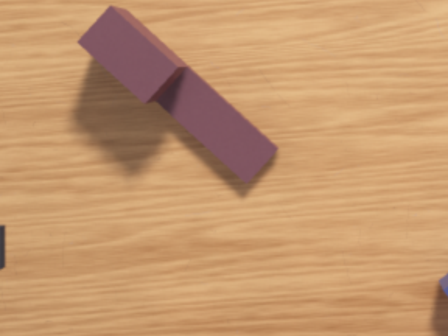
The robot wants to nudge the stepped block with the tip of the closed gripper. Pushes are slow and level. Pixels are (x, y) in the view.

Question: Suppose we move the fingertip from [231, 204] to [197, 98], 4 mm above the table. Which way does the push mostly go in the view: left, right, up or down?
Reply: up

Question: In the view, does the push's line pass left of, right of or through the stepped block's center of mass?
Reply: Right of it

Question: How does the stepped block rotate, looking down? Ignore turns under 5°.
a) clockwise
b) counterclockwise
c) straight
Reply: b
